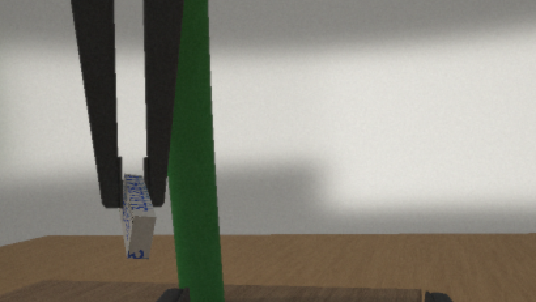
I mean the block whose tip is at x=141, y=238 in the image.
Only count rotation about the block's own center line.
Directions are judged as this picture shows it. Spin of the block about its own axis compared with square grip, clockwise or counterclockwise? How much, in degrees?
clockwise, 7°

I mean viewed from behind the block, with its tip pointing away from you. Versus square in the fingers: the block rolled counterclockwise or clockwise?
counterclockwise

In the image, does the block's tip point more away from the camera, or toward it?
toward

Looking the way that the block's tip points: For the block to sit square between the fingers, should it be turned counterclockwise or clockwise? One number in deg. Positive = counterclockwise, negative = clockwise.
-7
